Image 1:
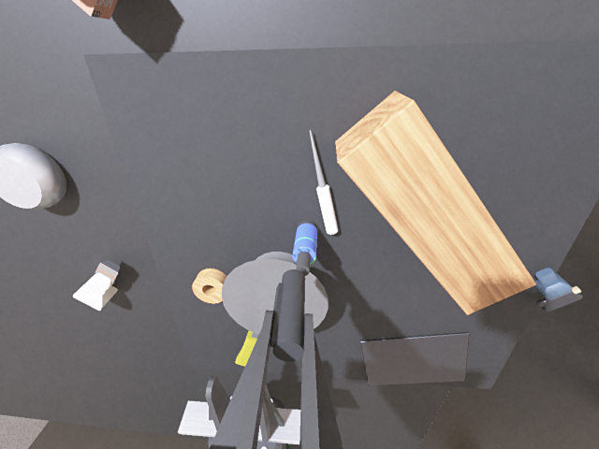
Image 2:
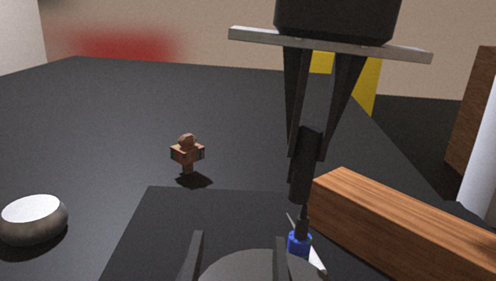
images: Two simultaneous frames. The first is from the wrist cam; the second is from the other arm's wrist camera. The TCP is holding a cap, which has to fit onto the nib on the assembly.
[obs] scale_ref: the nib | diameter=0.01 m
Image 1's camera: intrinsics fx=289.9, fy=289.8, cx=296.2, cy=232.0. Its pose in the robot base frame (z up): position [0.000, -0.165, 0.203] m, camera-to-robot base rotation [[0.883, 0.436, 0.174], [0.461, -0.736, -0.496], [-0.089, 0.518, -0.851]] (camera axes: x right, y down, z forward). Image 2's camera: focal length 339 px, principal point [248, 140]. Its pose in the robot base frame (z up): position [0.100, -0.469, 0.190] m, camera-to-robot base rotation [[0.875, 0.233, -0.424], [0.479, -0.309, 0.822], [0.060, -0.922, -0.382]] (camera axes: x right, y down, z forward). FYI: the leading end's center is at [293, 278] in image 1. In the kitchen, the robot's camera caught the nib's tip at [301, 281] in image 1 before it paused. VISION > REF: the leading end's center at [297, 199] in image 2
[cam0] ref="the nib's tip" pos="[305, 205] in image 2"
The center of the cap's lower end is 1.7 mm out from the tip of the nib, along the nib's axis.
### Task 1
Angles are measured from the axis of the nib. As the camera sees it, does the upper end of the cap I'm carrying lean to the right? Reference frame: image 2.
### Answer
Yes

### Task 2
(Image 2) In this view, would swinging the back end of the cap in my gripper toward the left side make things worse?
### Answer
No

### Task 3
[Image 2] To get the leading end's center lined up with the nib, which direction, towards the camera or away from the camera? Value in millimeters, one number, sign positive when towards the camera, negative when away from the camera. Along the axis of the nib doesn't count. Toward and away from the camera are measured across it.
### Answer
2.8

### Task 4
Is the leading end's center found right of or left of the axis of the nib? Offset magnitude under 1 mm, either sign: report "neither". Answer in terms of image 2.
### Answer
Left

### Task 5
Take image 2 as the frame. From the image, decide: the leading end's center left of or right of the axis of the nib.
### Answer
Left
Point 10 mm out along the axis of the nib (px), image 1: [300, 292]
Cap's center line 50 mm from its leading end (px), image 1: [288, 348]
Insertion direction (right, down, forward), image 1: [0.09, -0.52, 0.85]
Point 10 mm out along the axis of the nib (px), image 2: [306, 192]
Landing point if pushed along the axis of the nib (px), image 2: [297, 201]
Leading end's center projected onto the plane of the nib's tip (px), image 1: [294, 276]
